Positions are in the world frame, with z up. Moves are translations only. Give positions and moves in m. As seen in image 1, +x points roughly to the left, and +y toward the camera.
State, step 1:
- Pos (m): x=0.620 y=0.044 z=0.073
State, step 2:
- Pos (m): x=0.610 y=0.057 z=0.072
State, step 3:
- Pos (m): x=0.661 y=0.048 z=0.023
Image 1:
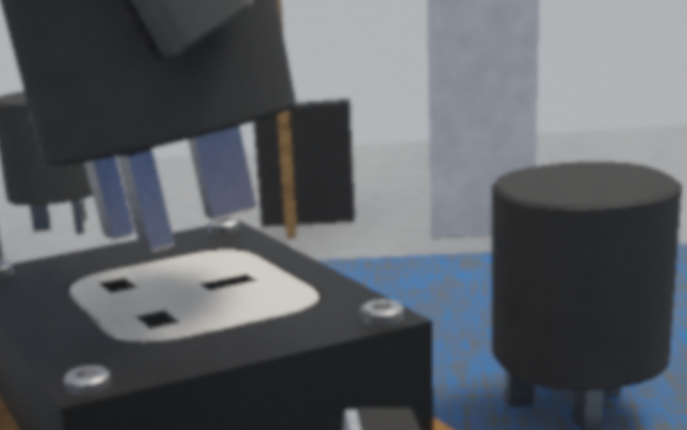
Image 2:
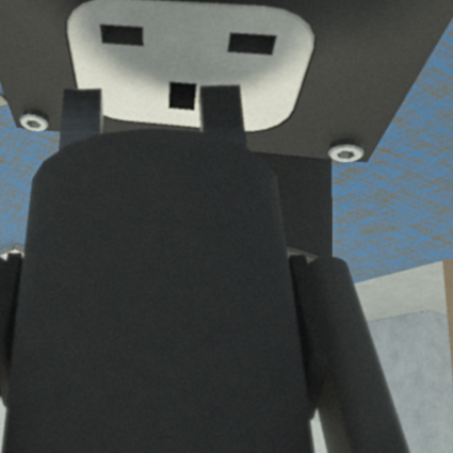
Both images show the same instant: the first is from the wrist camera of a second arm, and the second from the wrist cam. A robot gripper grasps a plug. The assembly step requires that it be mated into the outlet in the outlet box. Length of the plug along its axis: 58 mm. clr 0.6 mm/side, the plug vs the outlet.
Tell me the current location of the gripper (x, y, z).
x=0.661 y=0.048 z=0.023
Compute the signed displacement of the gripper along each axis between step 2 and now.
x=0.051 y=-0.009 z=-0.049
